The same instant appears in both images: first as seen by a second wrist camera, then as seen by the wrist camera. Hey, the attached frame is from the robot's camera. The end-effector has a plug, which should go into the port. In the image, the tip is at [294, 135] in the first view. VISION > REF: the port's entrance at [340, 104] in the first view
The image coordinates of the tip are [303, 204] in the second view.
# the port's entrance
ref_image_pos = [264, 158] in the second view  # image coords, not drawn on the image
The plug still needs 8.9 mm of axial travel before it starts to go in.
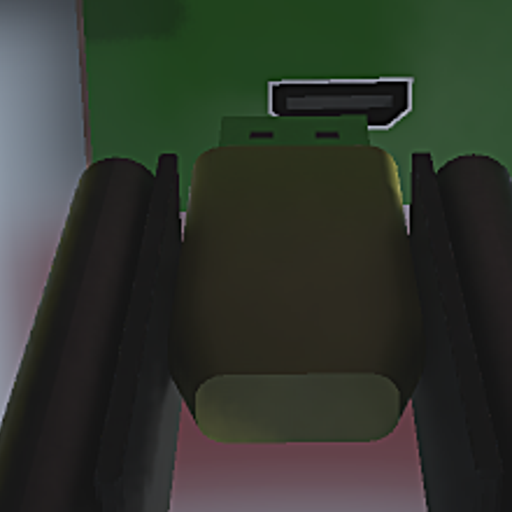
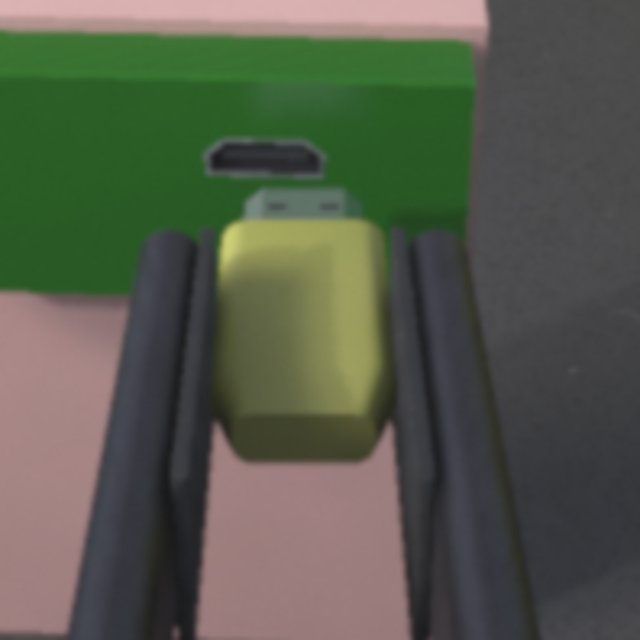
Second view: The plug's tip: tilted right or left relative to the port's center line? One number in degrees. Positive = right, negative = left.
-2.0
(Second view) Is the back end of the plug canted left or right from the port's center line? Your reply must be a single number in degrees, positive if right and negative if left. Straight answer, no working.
2.0
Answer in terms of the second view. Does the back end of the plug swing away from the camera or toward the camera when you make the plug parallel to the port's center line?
Away
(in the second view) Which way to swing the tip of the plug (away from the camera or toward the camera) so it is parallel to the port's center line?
Toward
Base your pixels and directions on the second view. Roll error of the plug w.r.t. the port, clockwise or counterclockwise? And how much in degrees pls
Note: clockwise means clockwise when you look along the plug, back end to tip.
0.0°
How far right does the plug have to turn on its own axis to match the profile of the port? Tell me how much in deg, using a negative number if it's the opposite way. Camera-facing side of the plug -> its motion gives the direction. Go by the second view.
0.0
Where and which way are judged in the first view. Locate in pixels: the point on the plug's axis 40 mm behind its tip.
[297, 404]
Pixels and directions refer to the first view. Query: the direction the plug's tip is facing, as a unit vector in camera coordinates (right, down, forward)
[-0.01, -0.41, 0.91]
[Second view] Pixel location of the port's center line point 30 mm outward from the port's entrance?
[245, 328]
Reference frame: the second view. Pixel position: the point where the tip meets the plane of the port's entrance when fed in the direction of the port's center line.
[306, 159]
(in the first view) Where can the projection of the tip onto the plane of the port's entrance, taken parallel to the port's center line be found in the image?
[290, 105]
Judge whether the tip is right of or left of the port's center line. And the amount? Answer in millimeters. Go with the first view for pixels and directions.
Left, 5.2 mm
